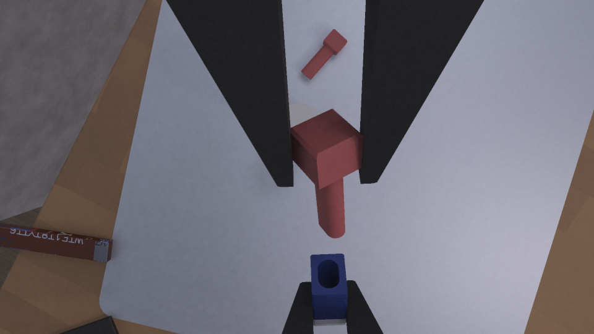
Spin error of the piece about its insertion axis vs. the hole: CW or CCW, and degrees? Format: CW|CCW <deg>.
CCW 30.3
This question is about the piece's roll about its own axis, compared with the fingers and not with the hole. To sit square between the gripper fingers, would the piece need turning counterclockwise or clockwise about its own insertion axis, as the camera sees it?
Clockwise
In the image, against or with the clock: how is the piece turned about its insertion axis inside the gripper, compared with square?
against the clock
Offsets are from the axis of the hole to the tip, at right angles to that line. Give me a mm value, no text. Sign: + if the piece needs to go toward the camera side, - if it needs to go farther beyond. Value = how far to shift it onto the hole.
1.2
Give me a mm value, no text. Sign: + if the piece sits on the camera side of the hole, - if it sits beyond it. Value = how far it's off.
-1.2
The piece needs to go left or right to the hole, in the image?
Left
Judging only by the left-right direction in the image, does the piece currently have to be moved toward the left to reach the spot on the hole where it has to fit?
Yes
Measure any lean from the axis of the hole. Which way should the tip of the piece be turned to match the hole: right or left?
Left
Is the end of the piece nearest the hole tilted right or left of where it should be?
right
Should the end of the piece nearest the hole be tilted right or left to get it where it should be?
left
